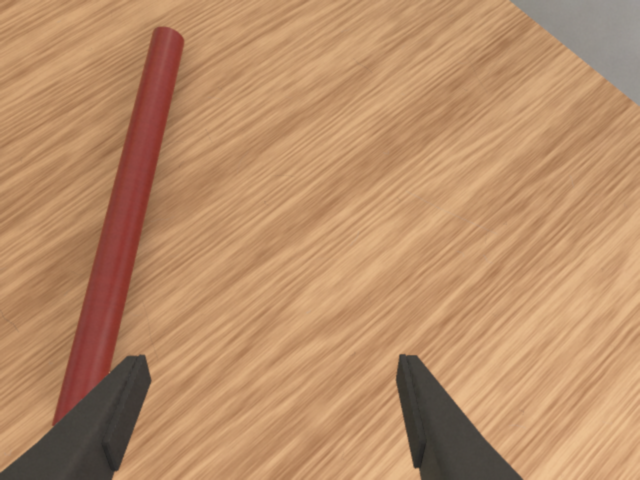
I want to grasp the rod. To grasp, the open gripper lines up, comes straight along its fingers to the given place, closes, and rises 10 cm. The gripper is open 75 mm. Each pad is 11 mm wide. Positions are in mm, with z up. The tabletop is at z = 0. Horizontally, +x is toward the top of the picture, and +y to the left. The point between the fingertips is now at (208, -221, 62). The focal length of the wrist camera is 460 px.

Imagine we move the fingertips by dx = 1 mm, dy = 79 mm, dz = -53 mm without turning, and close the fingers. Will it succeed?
Yes.

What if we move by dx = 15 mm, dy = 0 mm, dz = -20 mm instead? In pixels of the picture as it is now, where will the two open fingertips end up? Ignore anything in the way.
(172, 327) and (384, 327)

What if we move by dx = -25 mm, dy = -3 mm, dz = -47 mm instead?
(190, 440) and (386, 439)

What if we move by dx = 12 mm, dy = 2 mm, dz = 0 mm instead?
(145, 326) and (387, 325)

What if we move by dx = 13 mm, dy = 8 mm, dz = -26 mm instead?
(155, 334) and (361, 334)
